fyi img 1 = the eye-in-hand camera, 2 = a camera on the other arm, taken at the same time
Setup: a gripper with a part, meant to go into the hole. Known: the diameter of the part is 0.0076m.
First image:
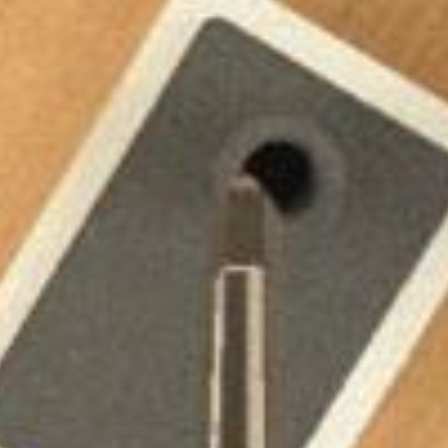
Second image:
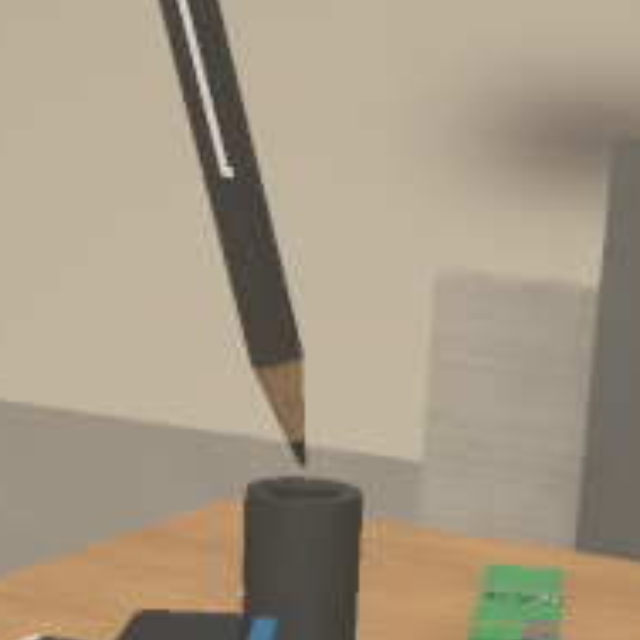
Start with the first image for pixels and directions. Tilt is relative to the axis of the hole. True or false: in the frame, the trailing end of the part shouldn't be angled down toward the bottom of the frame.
True
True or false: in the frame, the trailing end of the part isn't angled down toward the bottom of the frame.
False
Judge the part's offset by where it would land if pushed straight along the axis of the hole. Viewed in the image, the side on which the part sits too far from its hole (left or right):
Left
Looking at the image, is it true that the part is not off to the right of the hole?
Yes
